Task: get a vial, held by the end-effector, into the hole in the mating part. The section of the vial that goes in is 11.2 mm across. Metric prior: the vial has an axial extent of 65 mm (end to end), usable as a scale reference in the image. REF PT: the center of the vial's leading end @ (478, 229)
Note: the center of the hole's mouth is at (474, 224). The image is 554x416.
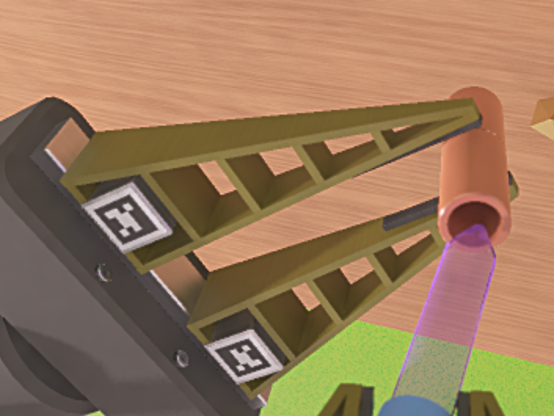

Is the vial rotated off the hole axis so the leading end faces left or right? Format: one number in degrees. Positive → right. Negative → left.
11
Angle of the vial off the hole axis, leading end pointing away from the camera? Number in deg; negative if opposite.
-1
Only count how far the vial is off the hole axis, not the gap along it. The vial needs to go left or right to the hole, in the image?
Left
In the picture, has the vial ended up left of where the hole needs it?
No
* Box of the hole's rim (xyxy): [446, 201, 502, 247]
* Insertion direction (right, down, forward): [0.05, -0.59, 0.81]
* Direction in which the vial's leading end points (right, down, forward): [0.24, -0.60, 0.76]
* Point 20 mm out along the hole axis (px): (475, 280)
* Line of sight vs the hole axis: 34°
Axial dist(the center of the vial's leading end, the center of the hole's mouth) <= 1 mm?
Yes
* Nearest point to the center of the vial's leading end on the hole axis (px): (474, 226)
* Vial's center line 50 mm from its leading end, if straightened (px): (482, 392)
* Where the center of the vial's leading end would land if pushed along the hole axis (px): (478, 227)
